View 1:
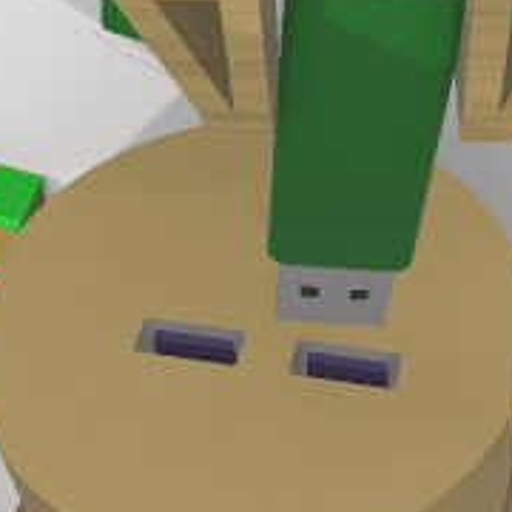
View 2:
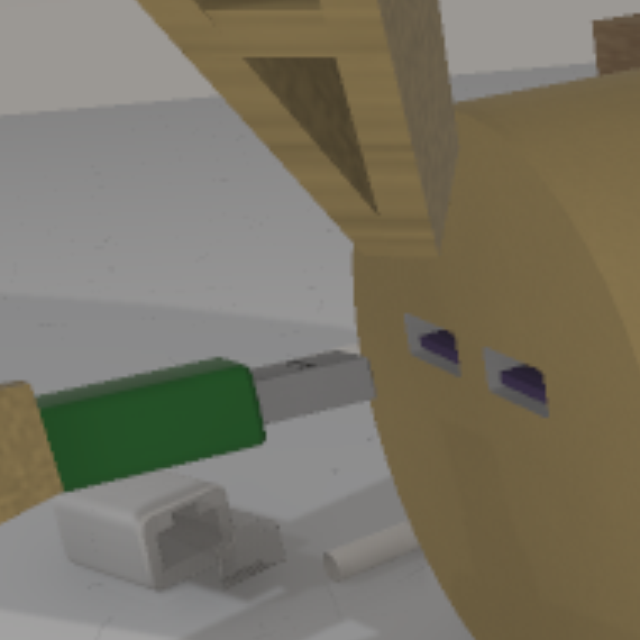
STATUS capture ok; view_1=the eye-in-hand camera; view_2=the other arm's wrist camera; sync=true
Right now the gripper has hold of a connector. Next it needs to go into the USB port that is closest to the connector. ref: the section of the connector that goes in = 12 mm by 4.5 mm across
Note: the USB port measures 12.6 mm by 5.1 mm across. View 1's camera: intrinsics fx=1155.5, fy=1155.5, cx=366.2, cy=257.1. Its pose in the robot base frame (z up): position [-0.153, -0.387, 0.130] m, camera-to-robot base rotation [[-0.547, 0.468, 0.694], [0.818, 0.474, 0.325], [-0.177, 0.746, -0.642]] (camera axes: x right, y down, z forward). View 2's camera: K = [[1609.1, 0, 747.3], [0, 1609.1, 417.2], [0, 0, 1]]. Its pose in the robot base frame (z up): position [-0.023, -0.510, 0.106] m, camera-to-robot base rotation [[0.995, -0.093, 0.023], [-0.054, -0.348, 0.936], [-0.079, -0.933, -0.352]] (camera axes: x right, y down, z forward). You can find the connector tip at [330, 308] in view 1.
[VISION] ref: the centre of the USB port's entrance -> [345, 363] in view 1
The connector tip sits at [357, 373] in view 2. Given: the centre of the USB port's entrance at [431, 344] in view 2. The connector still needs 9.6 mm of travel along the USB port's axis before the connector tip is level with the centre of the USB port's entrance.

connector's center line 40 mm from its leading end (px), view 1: [370, 25]
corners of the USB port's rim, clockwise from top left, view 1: [297, 339], [402, 354], [395, 389], [288, 373]
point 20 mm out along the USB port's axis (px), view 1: [342, 251]
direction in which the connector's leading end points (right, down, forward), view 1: [-0.11, 0.63, 0.77]
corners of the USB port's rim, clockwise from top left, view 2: [403, 311], [454, 333], [461, 378], [410, 354]
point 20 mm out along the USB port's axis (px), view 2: [257, 392]
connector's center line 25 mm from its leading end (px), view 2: [113, 428]
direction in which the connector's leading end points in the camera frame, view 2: [0.86, -0.23, 0.45]
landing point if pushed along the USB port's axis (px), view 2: [439, 350]
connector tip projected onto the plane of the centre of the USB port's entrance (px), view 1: [332, 359]
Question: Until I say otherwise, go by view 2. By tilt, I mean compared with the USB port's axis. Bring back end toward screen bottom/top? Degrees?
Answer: Toward screen bottom, 3°
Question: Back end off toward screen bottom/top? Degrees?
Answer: Toward screen top, 3°
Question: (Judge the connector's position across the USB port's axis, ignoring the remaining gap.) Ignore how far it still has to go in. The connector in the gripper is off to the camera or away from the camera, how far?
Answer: To the camera, 1.5 mm.
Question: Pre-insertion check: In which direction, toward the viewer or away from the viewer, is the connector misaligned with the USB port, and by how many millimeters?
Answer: Toward the viewer, 1.5 mm
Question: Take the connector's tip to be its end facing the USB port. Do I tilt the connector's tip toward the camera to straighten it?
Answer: No.
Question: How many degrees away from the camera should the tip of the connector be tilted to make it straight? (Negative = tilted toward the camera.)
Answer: 6°
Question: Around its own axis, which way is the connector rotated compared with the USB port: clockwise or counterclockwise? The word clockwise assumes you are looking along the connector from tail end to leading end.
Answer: counterclockwise
